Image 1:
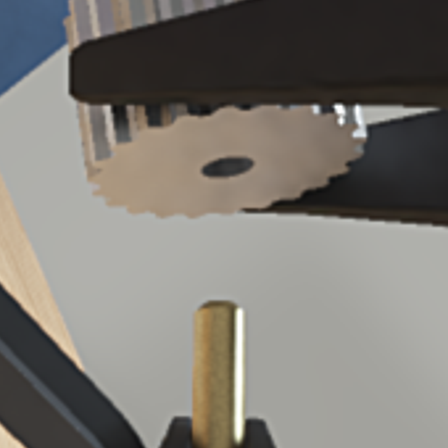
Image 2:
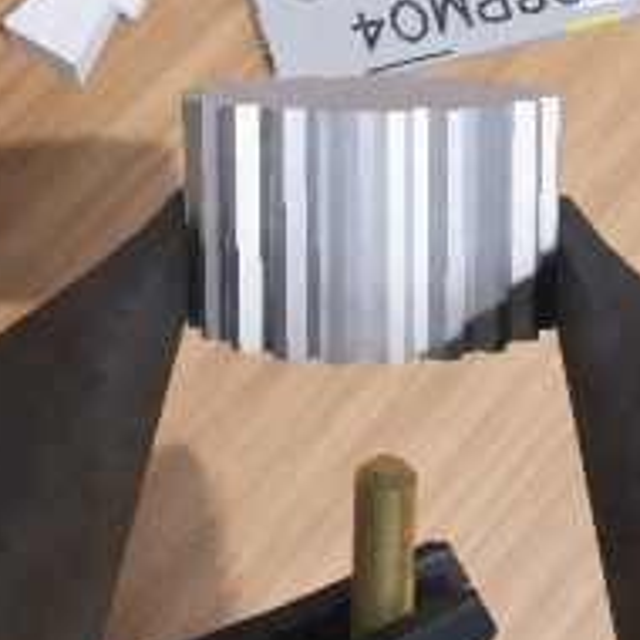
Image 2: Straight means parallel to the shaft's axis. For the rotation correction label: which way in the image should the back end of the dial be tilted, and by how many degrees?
Right, 2°
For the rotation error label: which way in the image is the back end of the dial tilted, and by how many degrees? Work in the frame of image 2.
Left, 2°
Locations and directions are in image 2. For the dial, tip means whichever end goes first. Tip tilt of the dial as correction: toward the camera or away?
As correction, the tip should be tilted 9° away from the camera.
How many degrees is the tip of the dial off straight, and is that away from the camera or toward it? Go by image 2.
9°, toward the camera
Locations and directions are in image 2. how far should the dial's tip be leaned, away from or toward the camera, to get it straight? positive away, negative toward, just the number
+9°
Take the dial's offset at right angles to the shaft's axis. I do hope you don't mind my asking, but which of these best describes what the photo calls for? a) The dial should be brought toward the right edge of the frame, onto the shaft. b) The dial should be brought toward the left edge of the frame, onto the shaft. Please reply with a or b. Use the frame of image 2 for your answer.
a
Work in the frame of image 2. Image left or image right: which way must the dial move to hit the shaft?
Image right
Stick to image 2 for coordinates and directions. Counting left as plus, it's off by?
2 mm
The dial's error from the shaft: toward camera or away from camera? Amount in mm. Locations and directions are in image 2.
Toward camera, 1 mm.
